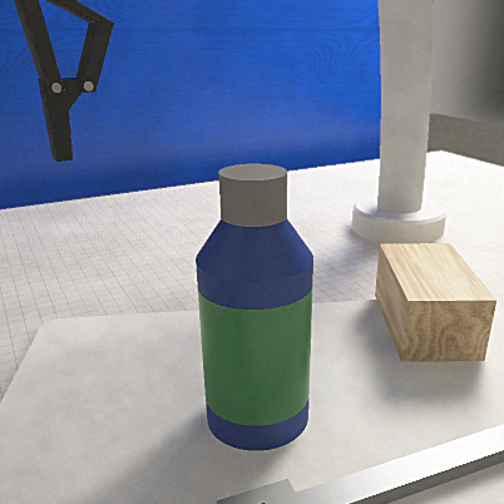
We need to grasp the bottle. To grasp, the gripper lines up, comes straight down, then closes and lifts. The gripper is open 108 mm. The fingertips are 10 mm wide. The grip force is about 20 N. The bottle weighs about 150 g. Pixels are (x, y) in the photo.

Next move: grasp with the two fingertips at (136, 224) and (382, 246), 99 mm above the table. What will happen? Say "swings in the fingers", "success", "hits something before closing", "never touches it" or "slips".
success
